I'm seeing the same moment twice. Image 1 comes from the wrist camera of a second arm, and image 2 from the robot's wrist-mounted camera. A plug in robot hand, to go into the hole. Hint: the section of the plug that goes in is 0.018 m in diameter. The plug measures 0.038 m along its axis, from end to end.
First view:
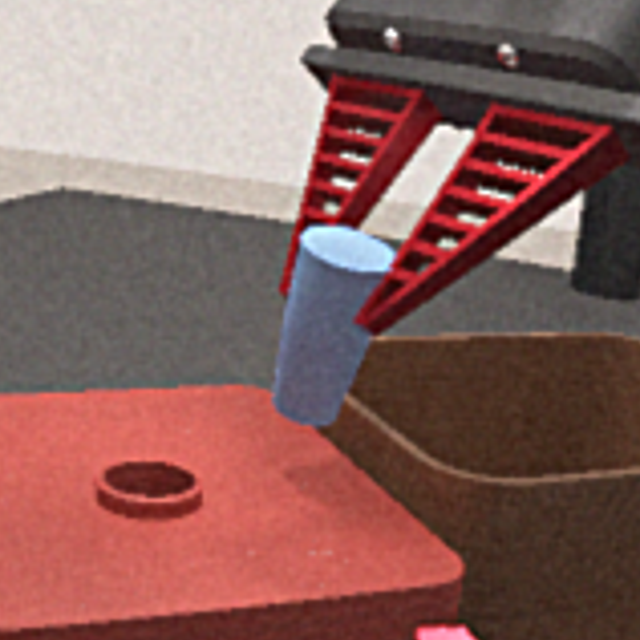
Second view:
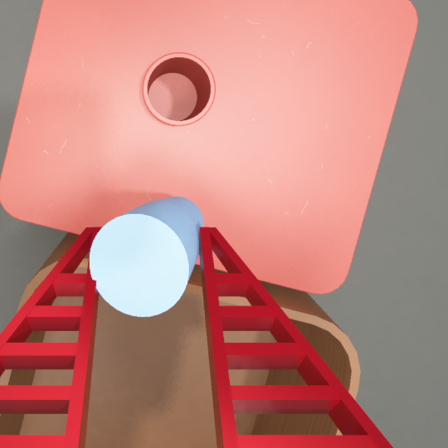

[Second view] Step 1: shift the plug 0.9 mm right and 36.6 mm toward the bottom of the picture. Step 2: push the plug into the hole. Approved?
Not yet. That move goes the wrong way. Swing the plug's rear end 15° right, pivoting on its bottom. Shift the plug 0.9 mm right and 36.6 mm toward the top of the picture. Then guide it straight in.
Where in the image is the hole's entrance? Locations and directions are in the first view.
(149, 478)
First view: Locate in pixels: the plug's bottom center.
(304, 407)
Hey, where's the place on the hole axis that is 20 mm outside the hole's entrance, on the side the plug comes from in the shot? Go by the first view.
(155, 382)
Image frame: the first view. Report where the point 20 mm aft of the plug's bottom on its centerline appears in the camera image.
(327, 325)
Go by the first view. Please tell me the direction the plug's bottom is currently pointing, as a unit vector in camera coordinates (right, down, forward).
[-0.19, 0.83, 0.52]
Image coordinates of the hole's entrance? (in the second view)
(179, 89)
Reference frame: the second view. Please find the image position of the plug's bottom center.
(177, 222)
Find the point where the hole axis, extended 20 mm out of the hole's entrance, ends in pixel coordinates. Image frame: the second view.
(184, 82)
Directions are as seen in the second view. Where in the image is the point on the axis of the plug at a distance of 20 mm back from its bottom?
(160, 241)
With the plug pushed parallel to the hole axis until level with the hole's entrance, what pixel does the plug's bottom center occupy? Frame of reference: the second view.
(175, 214)
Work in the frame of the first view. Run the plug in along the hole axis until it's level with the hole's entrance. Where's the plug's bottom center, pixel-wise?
(299, 452)
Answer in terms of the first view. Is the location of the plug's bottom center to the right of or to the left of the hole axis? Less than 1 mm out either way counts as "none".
Right
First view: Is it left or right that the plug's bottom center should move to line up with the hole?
Left
